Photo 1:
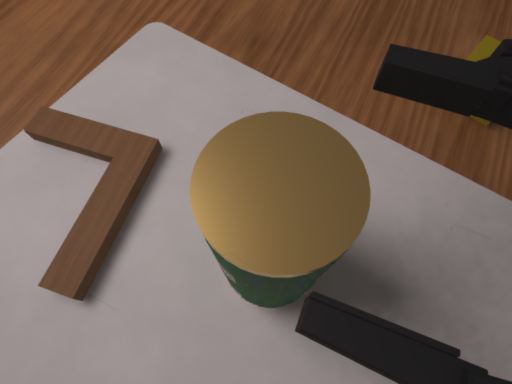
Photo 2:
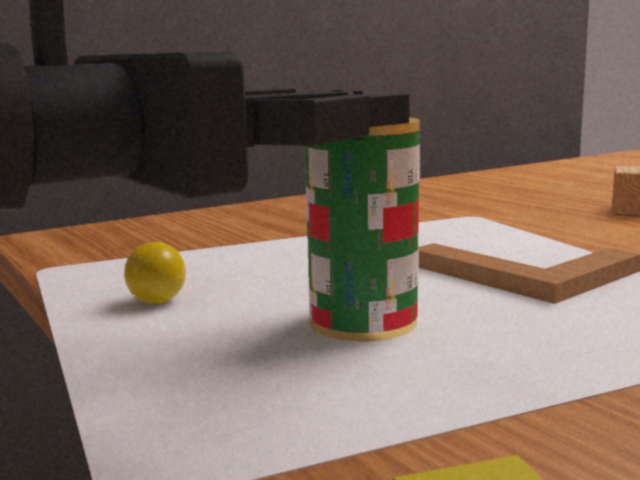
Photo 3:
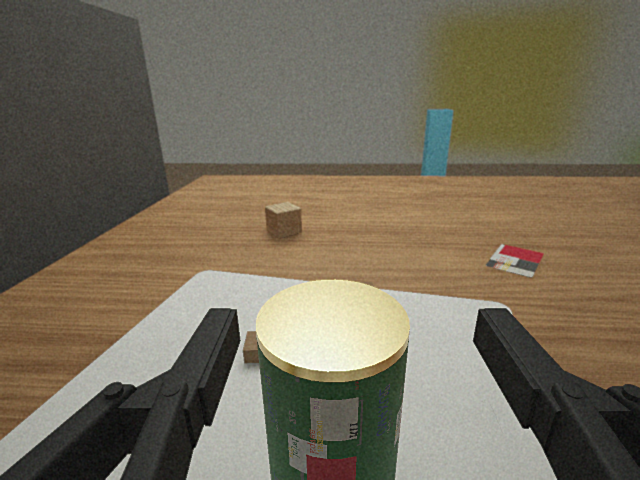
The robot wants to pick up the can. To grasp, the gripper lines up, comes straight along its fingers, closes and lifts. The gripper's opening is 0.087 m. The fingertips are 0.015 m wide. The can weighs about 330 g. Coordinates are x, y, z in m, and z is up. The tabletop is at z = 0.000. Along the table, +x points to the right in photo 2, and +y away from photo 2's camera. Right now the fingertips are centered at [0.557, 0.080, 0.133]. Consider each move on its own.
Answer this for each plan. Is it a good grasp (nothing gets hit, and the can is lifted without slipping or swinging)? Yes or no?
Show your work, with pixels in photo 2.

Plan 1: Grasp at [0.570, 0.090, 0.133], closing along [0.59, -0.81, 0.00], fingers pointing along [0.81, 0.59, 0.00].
Open fingertips: [318, 99] and [418, 105]
Their height above the table: 0.133 m
Way in: clear.
Between the pads: nothing. They close 0.004 m to the side of it.
Answer: No

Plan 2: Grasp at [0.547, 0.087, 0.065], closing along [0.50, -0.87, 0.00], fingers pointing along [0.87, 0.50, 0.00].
Open fingertips: [290, 211] and [367, 238]
Their height above the table: 0.065 m
Way in: clear.
The fingers overlap it by 0.008 m from their tips.
They meet a corner or a slope.
That's too steep for friction to hold.
Answer: No
